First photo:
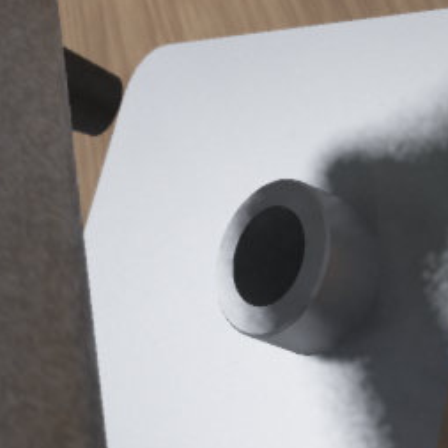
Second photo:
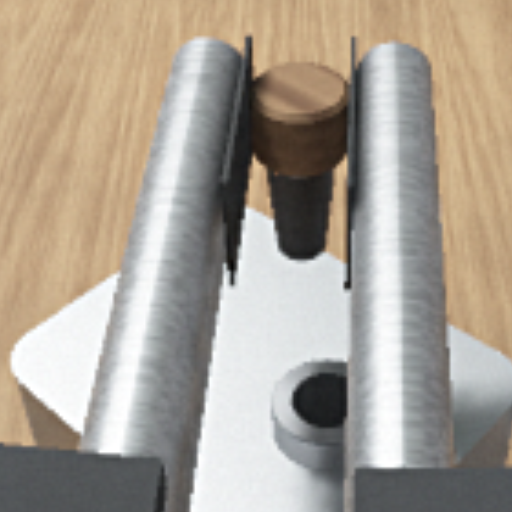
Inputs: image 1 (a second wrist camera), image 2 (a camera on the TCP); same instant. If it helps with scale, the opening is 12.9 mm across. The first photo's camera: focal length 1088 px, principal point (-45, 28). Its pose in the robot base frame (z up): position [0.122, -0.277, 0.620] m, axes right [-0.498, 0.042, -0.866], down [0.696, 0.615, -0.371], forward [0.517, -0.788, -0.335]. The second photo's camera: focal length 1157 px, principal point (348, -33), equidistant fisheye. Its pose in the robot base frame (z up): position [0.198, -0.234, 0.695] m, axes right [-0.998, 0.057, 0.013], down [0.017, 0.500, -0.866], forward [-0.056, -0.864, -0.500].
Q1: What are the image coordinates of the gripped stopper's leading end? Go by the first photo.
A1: (103, 105)

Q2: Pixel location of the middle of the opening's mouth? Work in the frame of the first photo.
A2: (267, 255)

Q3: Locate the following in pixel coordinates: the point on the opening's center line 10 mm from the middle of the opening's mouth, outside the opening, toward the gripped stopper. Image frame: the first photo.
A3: (203, 230)

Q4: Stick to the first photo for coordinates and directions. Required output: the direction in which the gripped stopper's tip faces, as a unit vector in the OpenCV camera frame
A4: [0.87, 0.37, 0.34]

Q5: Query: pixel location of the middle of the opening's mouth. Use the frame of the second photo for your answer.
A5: (327, 400)

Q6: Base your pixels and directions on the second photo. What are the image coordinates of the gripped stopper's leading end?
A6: (301, 244)

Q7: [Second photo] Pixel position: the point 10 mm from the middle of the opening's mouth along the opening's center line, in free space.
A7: (327, 364)

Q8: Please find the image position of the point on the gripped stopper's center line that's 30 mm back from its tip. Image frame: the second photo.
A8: (299, 113)

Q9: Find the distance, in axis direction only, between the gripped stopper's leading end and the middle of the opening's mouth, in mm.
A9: 18.3 mm

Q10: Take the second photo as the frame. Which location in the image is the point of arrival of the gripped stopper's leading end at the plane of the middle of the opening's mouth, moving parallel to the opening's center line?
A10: (303, 312)

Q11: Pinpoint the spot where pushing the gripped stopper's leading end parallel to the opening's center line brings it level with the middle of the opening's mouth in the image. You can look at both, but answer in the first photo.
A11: (209, 150)

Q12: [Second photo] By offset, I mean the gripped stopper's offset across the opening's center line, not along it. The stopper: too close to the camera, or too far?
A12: Too far

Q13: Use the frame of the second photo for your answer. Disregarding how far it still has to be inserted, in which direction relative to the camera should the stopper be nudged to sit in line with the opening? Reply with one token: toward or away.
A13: toward

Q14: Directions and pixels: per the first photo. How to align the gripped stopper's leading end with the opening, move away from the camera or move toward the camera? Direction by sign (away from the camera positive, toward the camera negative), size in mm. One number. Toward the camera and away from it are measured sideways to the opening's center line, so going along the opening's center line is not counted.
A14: -19.9

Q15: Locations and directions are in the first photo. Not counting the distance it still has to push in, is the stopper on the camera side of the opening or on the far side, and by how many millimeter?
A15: On the far side, 19.9 mm.
